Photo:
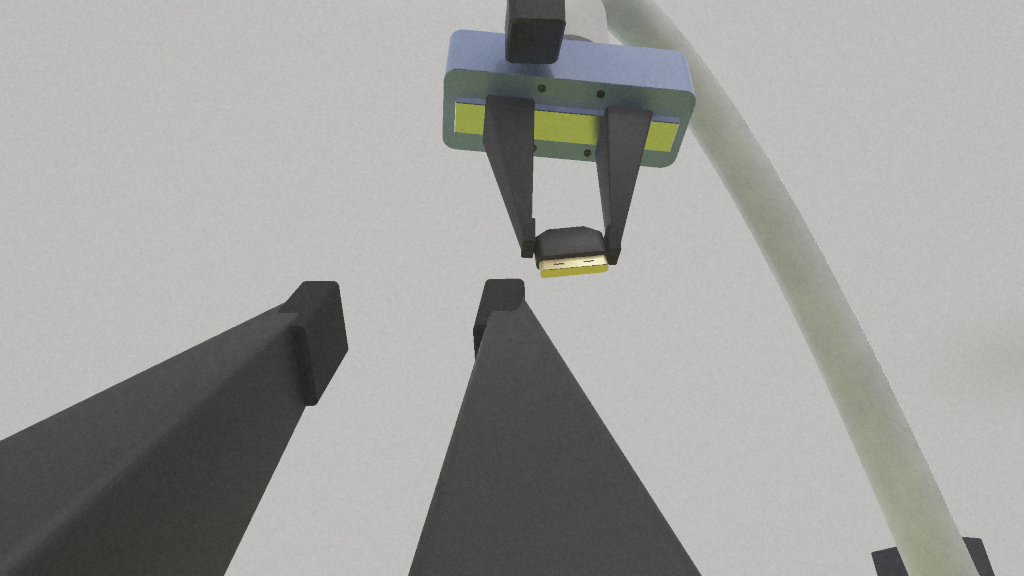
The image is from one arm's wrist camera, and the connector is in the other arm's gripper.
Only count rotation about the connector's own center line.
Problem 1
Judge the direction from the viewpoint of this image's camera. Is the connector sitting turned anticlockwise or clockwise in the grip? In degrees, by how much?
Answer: Anticlockwise, 7°
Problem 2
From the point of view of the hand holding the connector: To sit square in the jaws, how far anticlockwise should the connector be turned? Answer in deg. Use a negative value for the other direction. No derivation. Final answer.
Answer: 7
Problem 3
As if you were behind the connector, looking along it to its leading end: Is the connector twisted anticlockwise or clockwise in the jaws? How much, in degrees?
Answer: Clockwise, 7°
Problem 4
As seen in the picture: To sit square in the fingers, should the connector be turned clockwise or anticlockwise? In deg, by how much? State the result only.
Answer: Clockwise, 7°
